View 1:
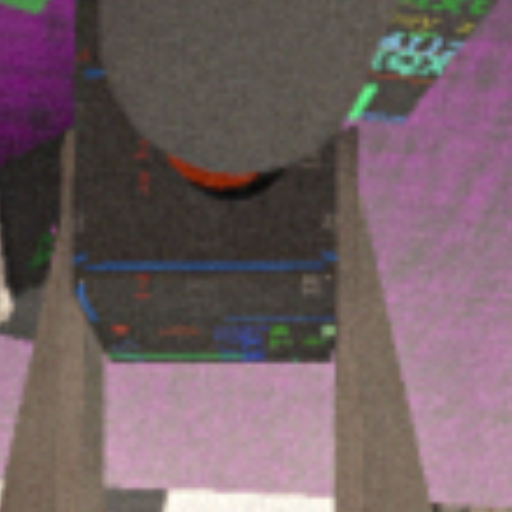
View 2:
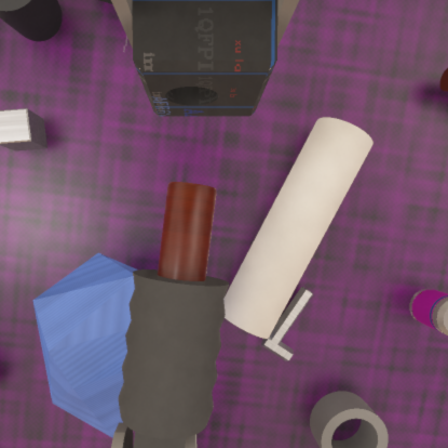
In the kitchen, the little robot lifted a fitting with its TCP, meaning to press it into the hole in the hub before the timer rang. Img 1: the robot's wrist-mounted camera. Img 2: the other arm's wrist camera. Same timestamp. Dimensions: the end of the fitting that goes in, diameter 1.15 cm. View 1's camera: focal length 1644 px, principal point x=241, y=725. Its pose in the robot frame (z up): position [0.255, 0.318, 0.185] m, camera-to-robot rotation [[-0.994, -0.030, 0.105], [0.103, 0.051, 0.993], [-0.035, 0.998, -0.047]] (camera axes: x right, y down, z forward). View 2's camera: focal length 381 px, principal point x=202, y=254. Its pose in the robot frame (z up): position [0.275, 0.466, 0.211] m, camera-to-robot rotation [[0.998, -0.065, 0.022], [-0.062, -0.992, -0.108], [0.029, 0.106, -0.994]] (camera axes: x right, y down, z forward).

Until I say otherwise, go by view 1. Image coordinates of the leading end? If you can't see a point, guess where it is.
x=218, y=130

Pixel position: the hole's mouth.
x=233, y=142

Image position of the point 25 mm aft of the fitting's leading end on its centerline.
x=239, y=19

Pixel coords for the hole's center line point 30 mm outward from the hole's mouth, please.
x=217, y=27

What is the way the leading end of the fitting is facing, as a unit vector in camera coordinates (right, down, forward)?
[-0.08, 0.00, 1.00]

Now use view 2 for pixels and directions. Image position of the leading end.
x=192, y=186

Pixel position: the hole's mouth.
x=191, y=96

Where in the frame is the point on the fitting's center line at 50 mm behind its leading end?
x=167, y=394

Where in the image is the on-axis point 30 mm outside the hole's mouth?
x=192, y=218

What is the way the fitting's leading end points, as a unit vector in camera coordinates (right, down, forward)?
[0.12, -0.99, -0.06]

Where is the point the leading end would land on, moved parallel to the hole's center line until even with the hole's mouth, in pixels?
x=192, y=86

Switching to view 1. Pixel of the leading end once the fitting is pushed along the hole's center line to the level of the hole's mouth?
x=229, y=204

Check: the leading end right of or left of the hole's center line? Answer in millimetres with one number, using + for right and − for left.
-1.3

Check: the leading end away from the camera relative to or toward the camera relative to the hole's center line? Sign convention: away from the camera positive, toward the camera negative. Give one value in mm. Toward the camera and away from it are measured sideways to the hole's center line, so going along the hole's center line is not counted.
-6.7

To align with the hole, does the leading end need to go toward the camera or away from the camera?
away

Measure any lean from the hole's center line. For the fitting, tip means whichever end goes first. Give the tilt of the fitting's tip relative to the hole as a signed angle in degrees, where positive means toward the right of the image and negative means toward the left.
-7°

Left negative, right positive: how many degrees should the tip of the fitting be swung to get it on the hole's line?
7°
